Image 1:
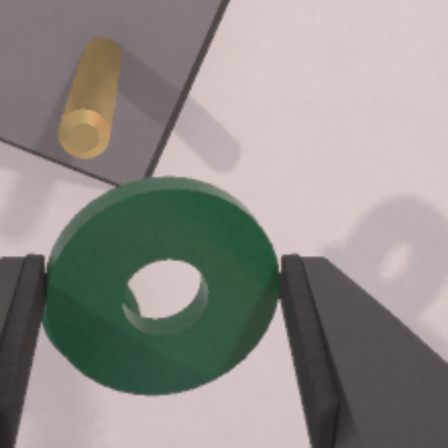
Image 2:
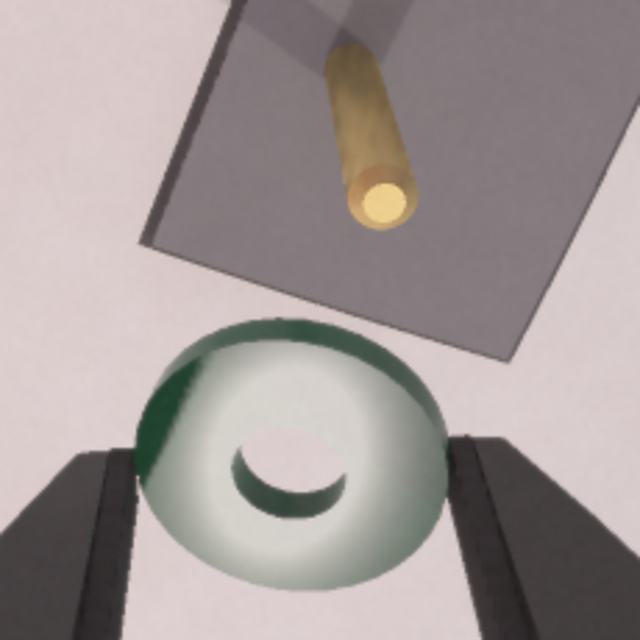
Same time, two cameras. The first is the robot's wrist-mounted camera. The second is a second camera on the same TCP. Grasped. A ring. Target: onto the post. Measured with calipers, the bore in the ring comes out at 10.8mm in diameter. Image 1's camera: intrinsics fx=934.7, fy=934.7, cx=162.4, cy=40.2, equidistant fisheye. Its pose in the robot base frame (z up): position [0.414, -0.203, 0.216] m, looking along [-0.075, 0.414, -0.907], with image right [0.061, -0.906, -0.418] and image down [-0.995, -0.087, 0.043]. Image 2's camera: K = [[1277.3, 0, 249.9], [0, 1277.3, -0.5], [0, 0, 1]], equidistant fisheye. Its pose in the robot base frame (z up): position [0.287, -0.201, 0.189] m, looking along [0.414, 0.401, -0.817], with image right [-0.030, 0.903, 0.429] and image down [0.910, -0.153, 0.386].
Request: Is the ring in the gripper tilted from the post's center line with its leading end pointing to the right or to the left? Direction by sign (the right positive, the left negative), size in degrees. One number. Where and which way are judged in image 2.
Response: 10
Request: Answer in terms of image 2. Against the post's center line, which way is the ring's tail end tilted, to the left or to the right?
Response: Left
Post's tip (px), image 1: (83,137)
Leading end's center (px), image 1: (159,282)
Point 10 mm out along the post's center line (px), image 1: (78,157)
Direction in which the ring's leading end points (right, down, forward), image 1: [-0.18, -0.23, 0.96]
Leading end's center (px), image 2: (295,448)
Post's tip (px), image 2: (384,203)
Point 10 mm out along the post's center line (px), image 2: (392,234)
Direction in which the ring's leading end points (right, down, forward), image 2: [0.18, -0.27, 0.95]
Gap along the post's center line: 56 mm
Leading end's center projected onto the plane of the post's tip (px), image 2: (281,210)
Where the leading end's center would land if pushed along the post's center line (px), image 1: (159,135)
